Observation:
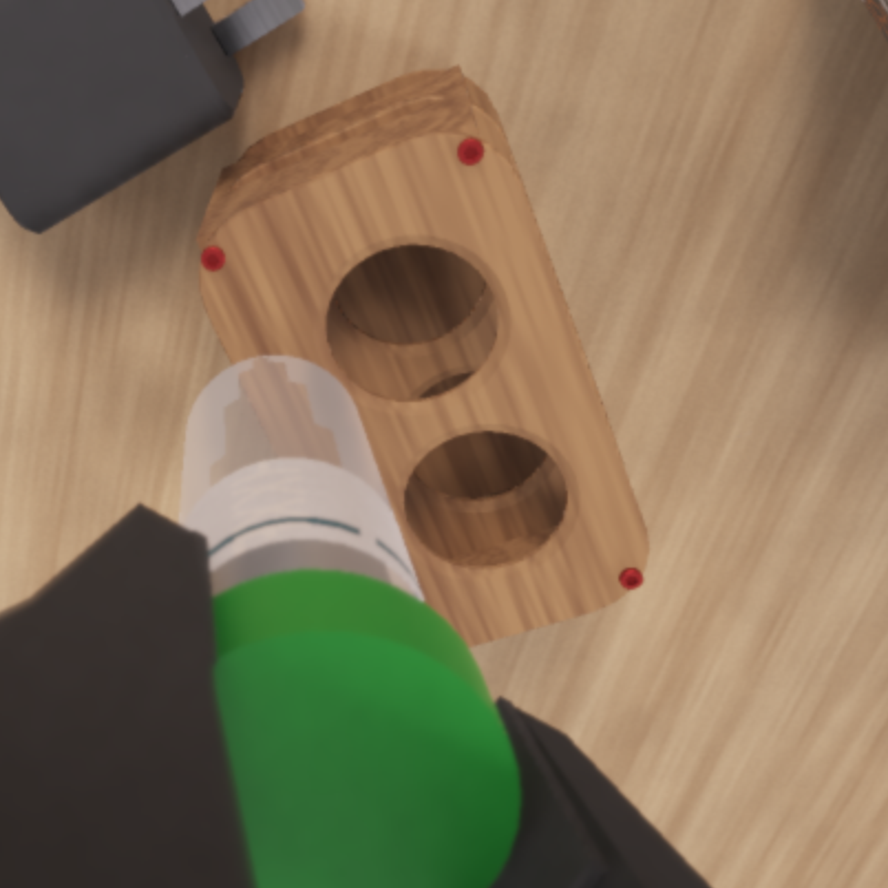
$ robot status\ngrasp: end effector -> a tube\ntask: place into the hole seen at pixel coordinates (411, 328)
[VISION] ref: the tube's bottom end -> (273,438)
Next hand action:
Tilt the tube's rear end 6.0 degrees left and 9.4 degrees to the far side, pivoting on its tip. Move the tube 0.0217 m right and 0.0109 m to the near side. Then push it straight in.
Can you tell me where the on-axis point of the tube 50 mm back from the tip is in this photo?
(288,561)
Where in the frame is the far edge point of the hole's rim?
(405,405)
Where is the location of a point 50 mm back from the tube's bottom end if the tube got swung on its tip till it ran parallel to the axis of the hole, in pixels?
(246,615)
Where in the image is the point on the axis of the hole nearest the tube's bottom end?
(414,383)
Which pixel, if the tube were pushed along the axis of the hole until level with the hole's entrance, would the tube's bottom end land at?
(281,381)
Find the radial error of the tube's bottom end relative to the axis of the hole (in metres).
0.0243 m
